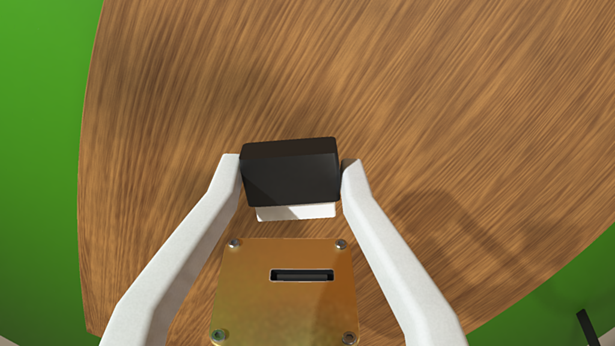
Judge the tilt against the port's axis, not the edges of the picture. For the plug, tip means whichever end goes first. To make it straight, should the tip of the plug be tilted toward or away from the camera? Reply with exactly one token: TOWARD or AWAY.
AWAY
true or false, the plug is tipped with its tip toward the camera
true
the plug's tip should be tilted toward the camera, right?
no
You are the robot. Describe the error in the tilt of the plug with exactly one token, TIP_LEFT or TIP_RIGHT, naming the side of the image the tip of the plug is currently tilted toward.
TIP_RIGHT
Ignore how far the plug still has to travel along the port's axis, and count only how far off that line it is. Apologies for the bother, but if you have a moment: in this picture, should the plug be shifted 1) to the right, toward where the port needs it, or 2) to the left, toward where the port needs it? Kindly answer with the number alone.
1
